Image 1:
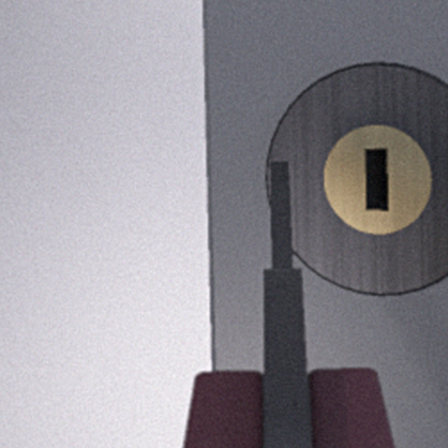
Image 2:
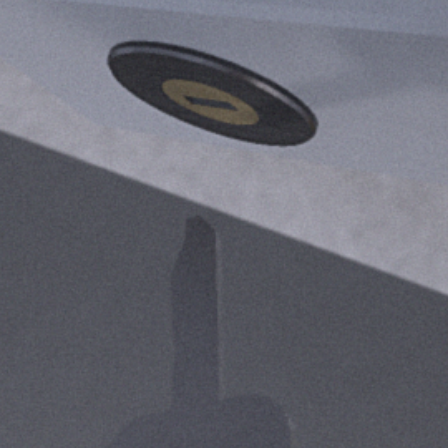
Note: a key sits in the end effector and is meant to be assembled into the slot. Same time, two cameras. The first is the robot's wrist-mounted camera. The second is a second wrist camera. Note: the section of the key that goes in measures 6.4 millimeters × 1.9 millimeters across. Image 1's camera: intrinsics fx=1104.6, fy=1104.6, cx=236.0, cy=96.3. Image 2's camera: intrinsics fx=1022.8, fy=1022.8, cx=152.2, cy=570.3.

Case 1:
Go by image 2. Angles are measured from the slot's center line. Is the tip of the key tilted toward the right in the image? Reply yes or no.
no

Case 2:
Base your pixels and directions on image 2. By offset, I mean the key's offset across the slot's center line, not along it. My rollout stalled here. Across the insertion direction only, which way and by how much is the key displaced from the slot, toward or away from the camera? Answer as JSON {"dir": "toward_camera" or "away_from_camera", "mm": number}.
{"dir": "away_from_camera", "mm": 8}

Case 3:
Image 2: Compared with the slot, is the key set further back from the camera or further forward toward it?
Further back

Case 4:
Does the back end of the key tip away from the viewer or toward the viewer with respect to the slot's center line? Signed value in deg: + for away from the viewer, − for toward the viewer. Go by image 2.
-30.1

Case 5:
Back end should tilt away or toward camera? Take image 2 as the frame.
away
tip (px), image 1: [279, 169]
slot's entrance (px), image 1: [376, 179]
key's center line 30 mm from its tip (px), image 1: [285, 371]
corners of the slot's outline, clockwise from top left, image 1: [364, 148], [387, 148], [389, 211], [366, 210]
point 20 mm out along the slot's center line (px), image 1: [337, 196]
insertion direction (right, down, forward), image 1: [0.31, -0.01, 0.95]
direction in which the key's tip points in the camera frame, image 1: [0.02, -0.50, 0.87]
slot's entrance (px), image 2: [210, 102]
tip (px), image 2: [195, 221]
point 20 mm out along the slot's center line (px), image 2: [158, 263]
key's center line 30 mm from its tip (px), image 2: [198, 426]
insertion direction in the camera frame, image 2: [0.31, -0.94, -0.16]
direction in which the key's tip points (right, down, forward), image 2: [0.00, -0.95, 0.33]
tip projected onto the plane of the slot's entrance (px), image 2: [226, 126]
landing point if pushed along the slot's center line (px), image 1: [309, 161]

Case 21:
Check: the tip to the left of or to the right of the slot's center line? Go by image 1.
left

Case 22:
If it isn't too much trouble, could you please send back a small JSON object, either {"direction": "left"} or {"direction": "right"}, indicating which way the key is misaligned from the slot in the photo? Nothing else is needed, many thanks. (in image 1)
{"direction": "left"}

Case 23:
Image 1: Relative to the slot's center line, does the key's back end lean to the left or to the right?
right

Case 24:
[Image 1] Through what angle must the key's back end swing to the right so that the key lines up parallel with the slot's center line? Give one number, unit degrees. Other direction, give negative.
-15.0
